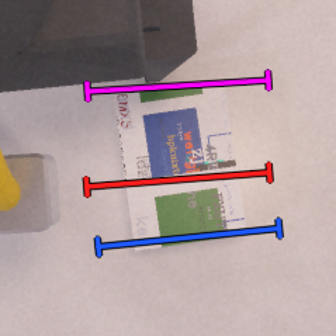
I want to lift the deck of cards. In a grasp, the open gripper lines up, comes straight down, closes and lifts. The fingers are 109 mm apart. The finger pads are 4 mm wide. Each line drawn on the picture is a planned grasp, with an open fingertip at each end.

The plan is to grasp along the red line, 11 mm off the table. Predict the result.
It's held firmly, and lifts cleanly.
